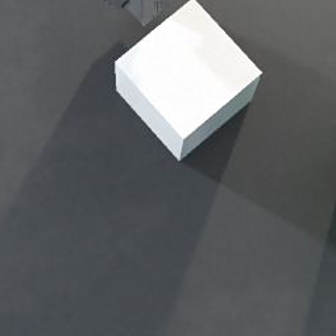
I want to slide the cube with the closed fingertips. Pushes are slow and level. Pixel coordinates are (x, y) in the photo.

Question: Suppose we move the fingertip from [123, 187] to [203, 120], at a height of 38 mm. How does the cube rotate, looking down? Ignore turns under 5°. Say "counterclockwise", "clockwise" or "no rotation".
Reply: counterclockwise
